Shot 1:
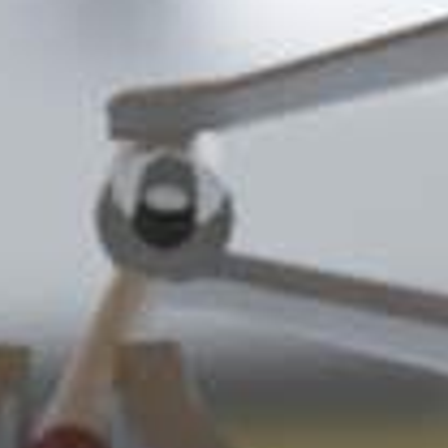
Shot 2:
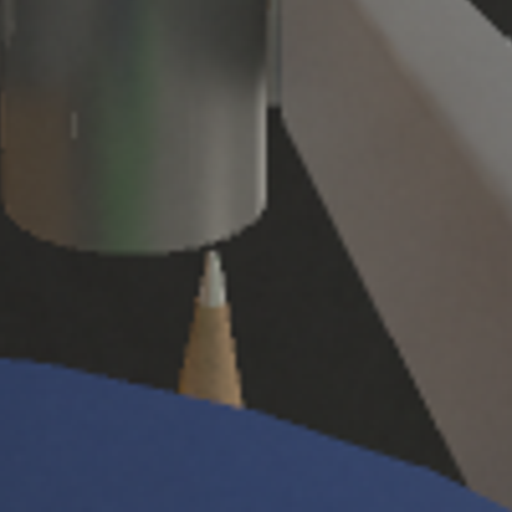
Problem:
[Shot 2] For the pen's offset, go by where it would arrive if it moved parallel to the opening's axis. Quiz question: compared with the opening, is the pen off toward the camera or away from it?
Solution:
Away from it
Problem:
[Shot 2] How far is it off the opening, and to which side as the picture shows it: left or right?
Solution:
8 mm to the right
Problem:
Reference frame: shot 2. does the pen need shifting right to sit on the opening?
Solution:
no
